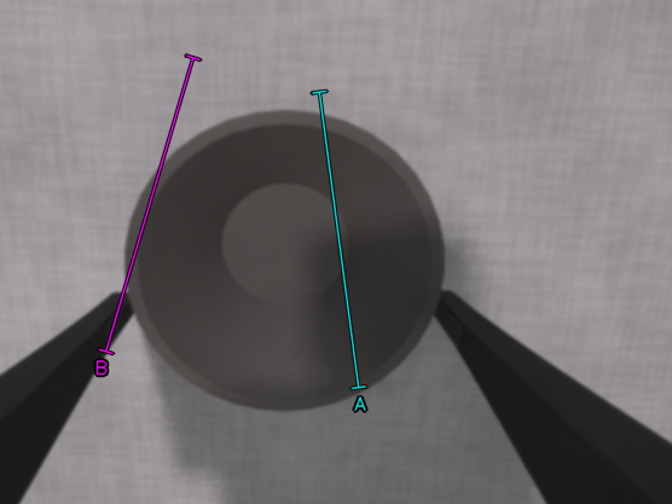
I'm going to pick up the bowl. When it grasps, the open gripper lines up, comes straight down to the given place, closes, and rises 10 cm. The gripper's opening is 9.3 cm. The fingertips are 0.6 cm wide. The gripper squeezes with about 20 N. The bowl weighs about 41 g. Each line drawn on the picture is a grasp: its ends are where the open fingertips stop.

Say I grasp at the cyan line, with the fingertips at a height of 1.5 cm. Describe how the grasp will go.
It's held firmly, and lifts cleanly.
